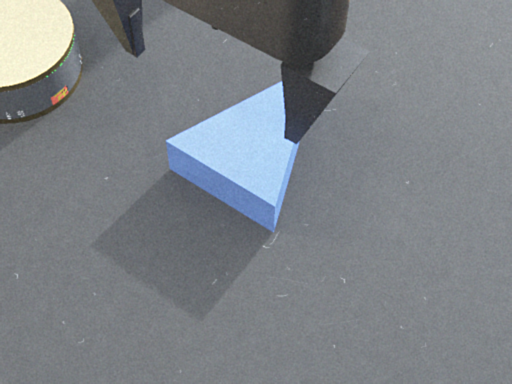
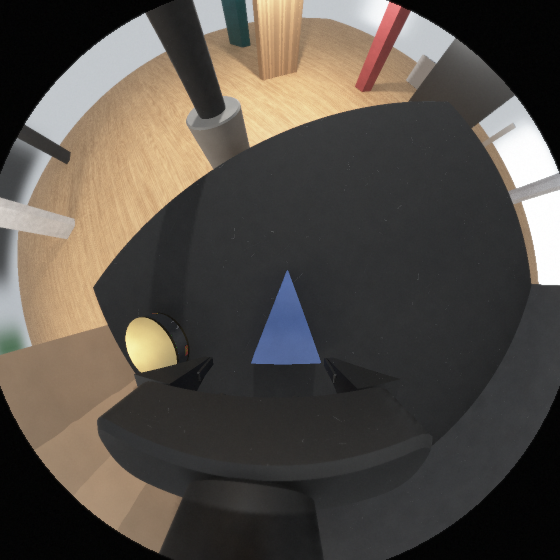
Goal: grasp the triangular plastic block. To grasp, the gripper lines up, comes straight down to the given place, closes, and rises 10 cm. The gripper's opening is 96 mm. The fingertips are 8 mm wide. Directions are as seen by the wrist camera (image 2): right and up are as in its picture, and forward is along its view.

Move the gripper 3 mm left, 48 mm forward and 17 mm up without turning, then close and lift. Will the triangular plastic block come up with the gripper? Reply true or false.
true

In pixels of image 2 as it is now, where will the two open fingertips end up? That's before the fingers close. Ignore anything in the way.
[224, 328] and [312, 328]

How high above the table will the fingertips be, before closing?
17 mm

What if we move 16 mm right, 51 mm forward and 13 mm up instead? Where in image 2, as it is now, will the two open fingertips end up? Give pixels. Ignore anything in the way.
[241, 332] and [328, 331]

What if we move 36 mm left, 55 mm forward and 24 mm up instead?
[199, 320] and [281, 322]

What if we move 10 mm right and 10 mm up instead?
[223, 351] and [336, 350]

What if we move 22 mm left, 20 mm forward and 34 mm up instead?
[196, 317] and [296, 319]
